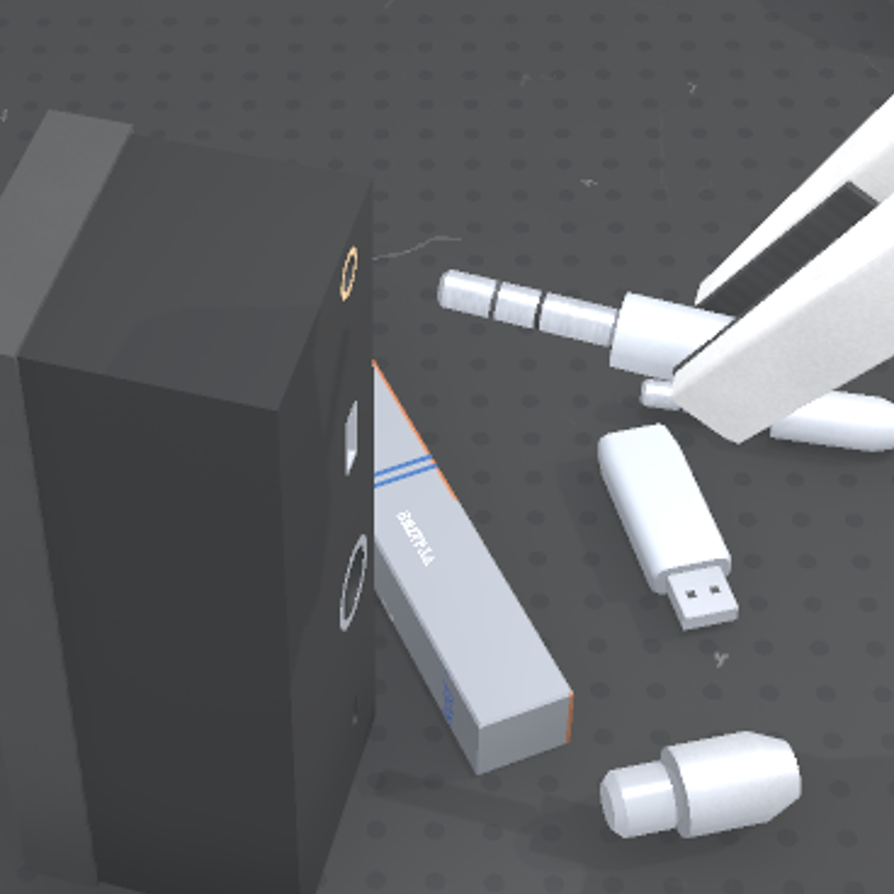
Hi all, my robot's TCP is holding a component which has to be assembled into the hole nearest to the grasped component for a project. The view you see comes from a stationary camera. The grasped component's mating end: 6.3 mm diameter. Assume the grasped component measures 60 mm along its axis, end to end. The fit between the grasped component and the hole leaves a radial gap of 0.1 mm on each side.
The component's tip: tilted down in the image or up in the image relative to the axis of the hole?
Up
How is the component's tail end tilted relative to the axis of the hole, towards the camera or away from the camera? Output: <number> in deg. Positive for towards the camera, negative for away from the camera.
-2
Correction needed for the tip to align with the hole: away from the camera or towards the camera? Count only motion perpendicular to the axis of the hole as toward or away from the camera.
Towards
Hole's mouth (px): x=348, y=273
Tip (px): x=440, y=286
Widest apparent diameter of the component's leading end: 27 px
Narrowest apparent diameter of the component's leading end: 3 px
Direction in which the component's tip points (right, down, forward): [-0.95, -0.23, 0.22]
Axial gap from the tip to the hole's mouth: 14.3 mm
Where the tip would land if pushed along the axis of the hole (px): x=357, y=270
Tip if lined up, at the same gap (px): x=433, y=289
